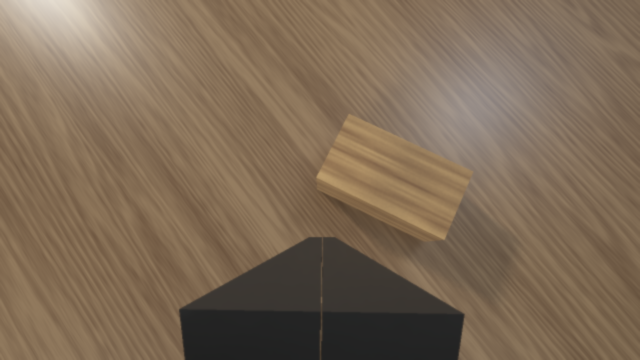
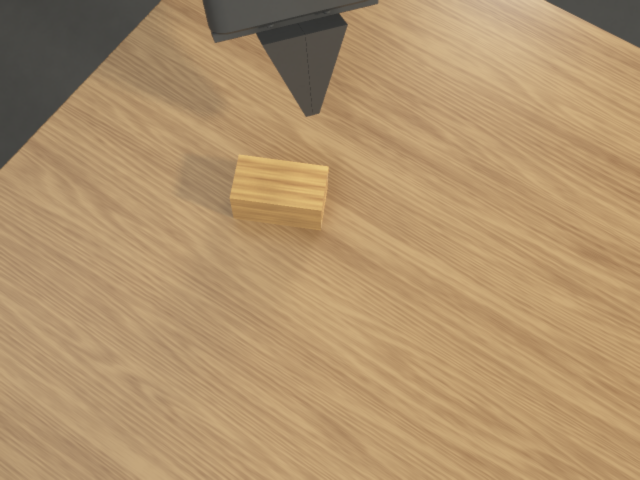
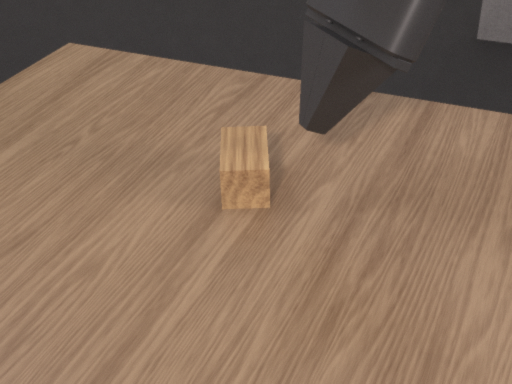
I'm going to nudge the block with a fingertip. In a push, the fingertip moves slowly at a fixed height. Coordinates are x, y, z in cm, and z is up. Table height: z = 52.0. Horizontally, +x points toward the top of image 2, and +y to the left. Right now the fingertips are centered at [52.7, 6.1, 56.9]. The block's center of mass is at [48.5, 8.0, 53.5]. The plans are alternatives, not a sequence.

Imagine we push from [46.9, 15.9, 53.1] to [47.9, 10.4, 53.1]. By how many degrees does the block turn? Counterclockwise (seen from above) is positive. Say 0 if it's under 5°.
0

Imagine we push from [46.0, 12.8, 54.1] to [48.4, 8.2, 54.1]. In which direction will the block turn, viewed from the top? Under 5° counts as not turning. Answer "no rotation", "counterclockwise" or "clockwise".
clockwise

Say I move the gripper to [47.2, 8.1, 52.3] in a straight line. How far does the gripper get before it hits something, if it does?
About 3.2 cm

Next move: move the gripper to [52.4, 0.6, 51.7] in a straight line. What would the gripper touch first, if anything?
The table

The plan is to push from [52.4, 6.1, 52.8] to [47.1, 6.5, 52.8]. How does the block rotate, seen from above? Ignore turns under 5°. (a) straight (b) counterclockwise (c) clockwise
c

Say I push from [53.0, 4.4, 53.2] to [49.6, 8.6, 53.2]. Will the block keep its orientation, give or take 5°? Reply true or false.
false

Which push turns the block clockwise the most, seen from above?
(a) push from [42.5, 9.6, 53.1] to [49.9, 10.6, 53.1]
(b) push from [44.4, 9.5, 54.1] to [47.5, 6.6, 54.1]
(a)

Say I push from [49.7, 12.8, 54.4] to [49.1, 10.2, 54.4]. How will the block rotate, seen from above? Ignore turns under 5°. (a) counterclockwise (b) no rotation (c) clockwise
b

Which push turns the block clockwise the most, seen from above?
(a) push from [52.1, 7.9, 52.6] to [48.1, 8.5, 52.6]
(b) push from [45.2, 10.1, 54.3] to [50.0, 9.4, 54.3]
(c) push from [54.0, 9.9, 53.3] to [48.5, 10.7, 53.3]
(b)

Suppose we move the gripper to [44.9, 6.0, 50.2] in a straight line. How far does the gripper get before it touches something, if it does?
About 3.3 cm
